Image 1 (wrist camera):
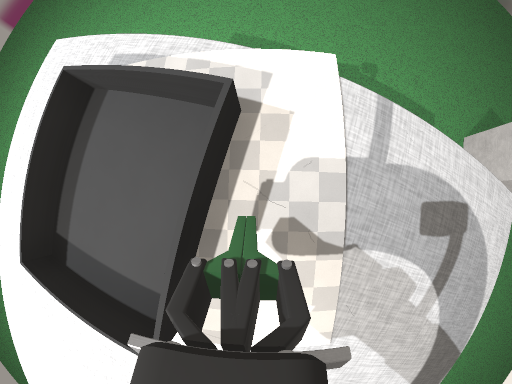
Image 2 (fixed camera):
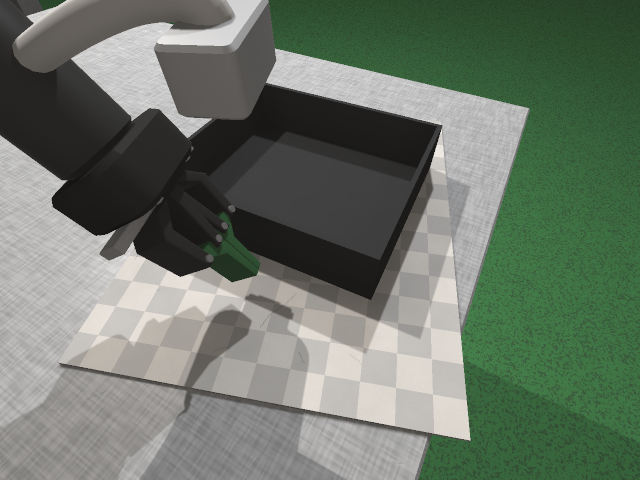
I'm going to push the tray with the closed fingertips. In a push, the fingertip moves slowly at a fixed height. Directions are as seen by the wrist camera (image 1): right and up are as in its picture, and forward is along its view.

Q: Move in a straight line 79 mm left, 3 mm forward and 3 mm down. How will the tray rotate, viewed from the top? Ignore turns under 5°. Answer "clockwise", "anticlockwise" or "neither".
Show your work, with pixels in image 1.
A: The push goes from (247, 231) to (135, 230).
In image 1, it goes mostly left.
The center of mass is at (104, 197). Projected to the push's height, it's at (96, 197).
The push's line passes below the center of mass.
Pushing left, below the center of mass, turns it clockwise.
Answer: clockwise

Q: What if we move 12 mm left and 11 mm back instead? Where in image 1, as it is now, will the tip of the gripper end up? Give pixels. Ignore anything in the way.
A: (224, 234)
